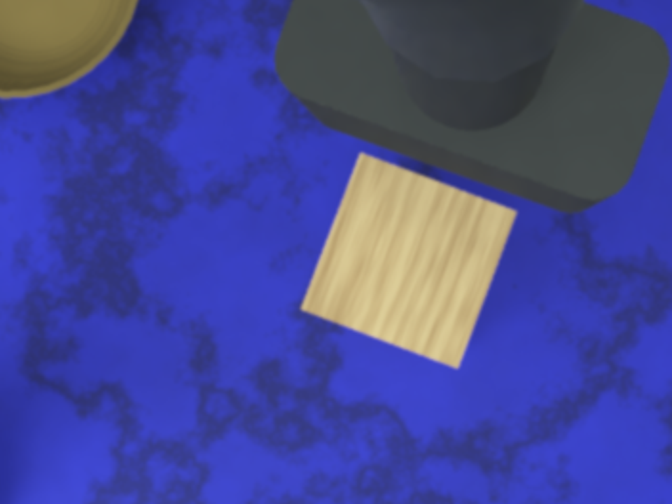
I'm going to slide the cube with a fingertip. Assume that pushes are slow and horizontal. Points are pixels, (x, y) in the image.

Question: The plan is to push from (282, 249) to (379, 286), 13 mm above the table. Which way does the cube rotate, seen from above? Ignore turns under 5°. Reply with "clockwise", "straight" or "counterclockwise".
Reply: counterclockwise
